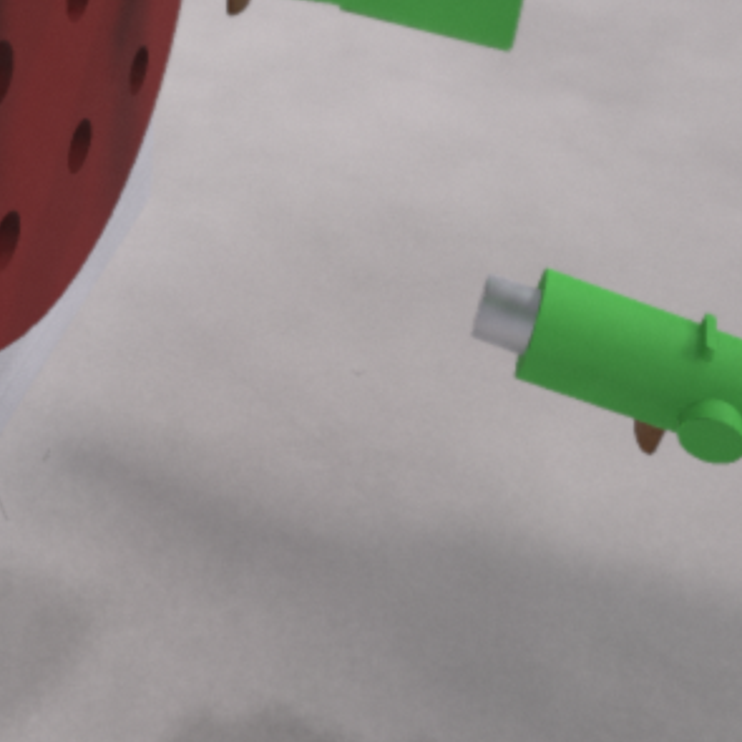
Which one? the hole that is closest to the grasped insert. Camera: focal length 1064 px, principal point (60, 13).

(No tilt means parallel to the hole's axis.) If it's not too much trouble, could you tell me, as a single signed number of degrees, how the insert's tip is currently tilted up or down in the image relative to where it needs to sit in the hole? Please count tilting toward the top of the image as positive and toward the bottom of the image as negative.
+4°
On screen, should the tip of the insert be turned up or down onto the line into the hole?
down
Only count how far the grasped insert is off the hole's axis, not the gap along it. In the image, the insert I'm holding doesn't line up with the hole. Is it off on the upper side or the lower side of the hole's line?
lower
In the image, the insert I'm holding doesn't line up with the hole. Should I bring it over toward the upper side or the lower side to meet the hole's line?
upper
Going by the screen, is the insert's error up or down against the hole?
The error is down on the screen.
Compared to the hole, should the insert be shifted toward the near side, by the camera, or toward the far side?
Toward the far side, 2 mm.
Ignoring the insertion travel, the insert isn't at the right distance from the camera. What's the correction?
Move it farther from the camera.
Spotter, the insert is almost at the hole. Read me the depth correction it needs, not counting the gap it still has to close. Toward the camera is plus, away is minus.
-2 mm
